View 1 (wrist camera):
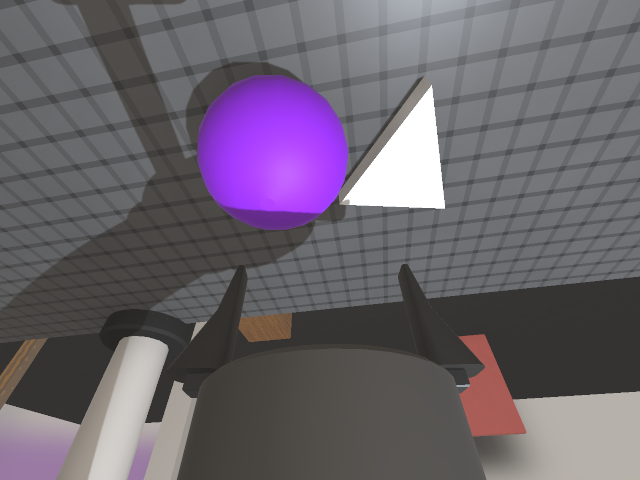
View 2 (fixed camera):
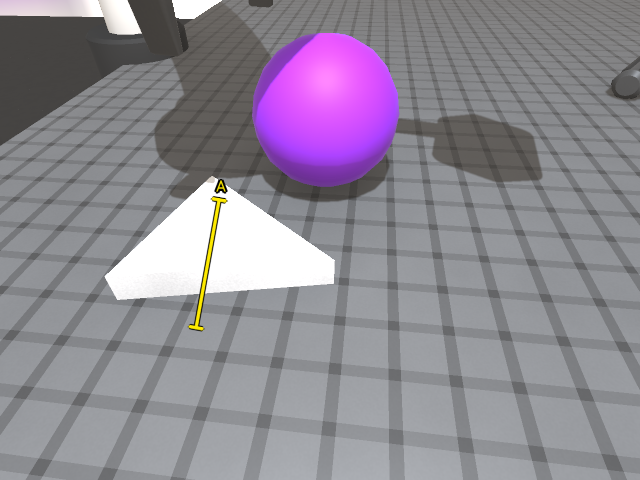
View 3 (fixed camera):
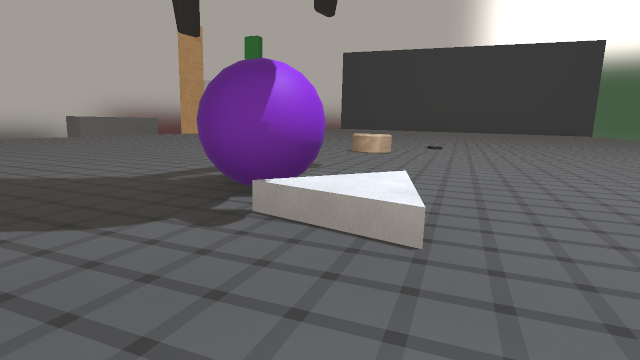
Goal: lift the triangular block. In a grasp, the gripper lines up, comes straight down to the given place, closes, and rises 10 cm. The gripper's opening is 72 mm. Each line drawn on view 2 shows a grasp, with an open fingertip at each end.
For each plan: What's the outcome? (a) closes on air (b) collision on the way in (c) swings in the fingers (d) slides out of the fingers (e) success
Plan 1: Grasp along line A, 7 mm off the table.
b
